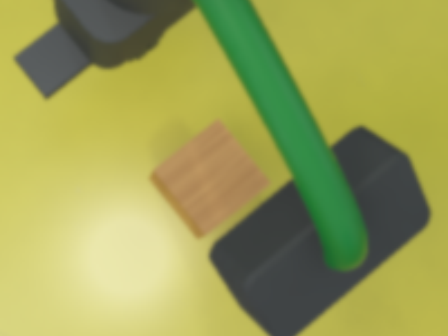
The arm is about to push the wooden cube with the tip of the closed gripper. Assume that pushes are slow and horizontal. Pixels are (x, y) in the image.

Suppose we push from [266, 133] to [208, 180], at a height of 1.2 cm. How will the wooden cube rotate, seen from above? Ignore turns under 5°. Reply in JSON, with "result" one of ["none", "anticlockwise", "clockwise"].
{"result": "none"}

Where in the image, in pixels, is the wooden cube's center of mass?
[207, 181]
